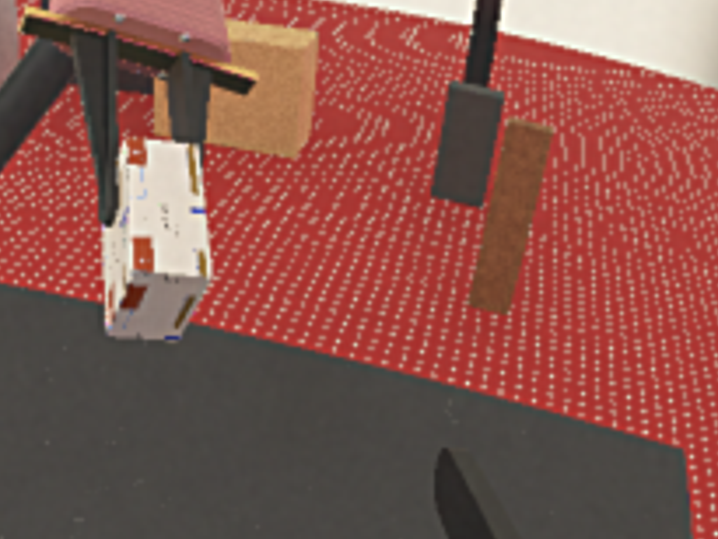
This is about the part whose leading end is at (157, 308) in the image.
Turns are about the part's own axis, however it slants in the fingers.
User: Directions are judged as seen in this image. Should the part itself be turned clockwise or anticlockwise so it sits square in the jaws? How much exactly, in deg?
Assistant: clockwise, 9°

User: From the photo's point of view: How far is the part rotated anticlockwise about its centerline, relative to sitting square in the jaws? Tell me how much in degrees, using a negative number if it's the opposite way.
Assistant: 9

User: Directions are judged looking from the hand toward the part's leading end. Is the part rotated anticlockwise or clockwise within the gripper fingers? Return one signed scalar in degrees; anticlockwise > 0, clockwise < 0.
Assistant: -9

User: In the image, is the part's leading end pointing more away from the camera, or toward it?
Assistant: toward
